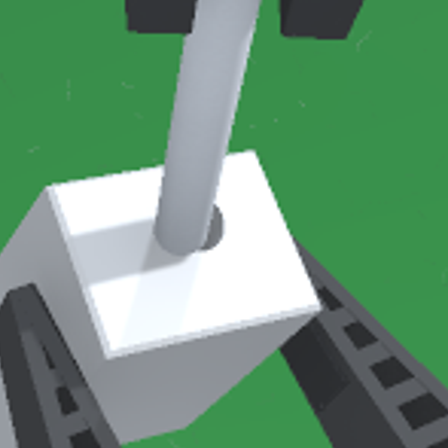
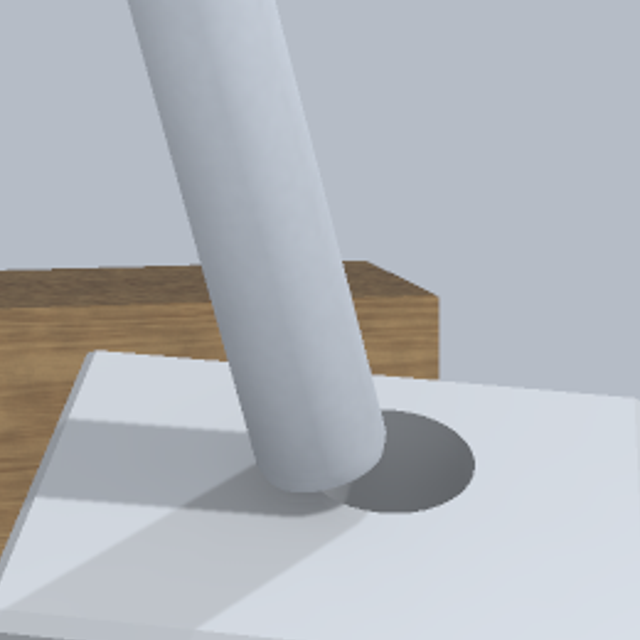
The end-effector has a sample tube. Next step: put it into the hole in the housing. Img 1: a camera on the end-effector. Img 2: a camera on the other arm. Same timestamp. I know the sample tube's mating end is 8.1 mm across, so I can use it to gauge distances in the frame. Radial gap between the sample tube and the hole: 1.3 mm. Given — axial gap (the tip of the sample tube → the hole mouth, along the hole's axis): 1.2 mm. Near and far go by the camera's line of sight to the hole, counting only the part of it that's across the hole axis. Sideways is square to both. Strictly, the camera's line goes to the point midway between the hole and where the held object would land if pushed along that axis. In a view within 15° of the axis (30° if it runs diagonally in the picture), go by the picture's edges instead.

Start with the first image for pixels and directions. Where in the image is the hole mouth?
(192,219)
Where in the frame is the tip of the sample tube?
(180,234)
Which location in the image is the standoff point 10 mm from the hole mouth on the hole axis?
(217,190)
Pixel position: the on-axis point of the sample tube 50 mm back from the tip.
(215,54)
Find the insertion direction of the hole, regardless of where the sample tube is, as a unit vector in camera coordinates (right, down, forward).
[-0.29, 0.55, 0.78]
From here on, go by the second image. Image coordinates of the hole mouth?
(388,459)
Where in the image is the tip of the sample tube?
(324,460)
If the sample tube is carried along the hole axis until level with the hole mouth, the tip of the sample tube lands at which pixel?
(324,476)
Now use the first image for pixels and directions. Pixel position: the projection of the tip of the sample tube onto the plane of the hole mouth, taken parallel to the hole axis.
(177,237)
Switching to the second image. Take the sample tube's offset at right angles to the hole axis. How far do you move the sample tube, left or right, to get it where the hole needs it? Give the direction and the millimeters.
3.9 mm right
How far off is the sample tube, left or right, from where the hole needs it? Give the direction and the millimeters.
3.9 mm left
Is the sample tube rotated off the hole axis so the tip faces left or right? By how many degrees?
right, 15.1°
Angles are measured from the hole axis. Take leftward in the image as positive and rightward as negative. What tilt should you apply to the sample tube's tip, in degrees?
15.1°
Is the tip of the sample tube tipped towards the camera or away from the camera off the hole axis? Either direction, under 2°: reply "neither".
towards
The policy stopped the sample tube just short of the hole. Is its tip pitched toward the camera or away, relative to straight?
Its tip is pitched toward the camera.
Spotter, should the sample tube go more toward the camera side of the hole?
No
